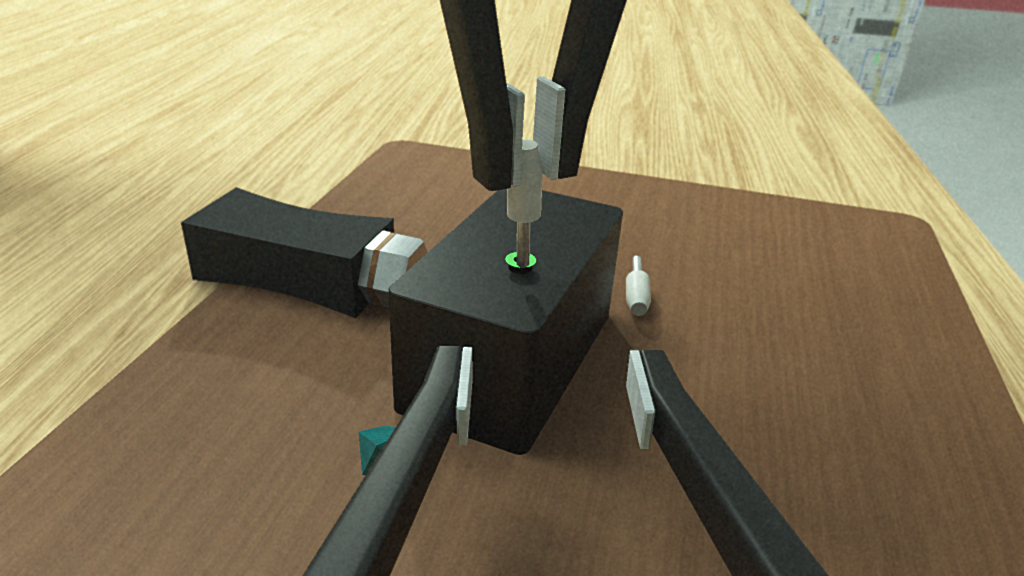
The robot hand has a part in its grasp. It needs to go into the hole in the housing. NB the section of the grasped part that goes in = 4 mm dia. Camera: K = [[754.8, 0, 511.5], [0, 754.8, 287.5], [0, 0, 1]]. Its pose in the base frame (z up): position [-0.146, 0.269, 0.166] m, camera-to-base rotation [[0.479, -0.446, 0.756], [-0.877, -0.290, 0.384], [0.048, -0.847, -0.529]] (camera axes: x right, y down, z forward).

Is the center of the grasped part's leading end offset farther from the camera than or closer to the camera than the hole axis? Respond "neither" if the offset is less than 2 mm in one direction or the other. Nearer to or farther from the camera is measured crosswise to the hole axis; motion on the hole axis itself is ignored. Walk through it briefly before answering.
Bottom at [522, 265], hole at [520, 259]
Gap along the axis ≈ 2.1 mm
Pushed straight in, it lands at [522, 271]
Its miss has a component of 11.4 px closer to the camera
Scale that way ≈ 1.64 px/mm
Offset = 11.4 / 1.64 = 7.0 mm
Answer: closer
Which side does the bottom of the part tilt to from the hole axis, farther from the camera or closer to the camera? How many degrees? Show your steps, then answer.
Bottom at [522, 265]
30 mm back along its center line: [524, 176]
If it were straight, that would be at [528, 172]
The difference has a component of 3.5 px closer to the camera
At about 1.44 px/mm, that's 3.5 / 1.44 = 2.4 mm
Its top leans asin(2.4 / 30) = 5° that way, so its bottom points farther from the camera
Answer: farther, 5 degrees
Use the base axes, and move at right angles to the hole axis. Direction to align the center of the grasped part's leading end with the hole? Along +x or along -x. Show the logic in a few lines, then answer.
Move right ≈ -0.7 mm, along [0.44, -0.90, 0.00]
Move farther from the camera ≈ 6.9 mm, along [0.90, 0.44, 0.00]
x: -0.7 × 0.44 + 6.9 × 0.9 = 5.9 mm
Answer: +x
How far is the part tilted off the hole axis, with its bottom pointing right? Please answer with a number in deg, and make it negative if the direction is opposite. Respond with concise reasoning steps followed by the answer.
Bottom at [522, 265]
30 mm back along its center line: [524, 176]
If it were straight, that would be at [528, 172]
The difference has a component of 3.6 px left
At about 3.58 px/mm, that's 3.6 / 3.58 = 1.0 mm
Its top leans asin(1.0 / 30) = 2° that way, so its bottom points right
Answer: 2
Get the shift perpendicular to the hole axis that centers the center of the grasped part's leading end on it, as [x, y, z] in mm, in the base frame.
[5.9, 3.7, 0.0]
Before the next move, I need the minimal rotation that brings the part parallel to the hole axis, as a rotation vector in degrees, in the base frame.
[0, 5, 0]
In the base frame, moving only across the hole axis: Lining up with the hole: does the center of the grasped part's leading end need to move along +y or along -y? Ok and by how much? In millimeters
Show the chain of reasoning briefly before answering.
Move right ≈ -0.7 mm, along [0.44, -0.90, 0.00]
Move farther from the camera ≈ 6.9 mm, along [0.90, 0.44, 0.00]
y: -0.7 × -0.9 + 6.9 × 0.44 = 3.7 mm
Answer: +y, 3.7 mm
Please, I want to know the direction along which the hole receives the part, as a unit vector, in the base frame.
[0.00, 0.00, -1.00]
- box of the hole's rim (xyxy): [513, 256, 528, 263]
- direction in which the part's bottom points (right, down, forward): [-0.01, 0.80, 0.60]
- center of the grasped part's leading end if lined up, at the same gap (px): [521, 253]
